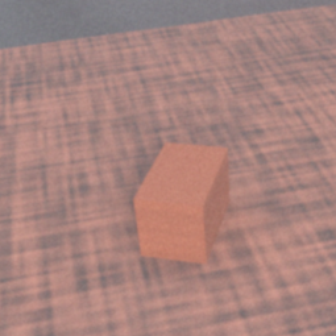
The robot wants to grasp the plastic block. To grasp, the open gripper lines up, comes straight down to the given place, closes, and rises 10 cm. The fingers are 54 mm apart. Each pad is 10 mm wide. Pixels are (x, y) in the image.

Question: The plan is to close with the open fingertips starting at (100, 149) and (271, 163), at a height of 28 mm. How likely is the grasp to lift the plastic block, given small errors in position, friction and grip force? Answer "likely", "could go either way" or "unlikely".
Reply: unlikely
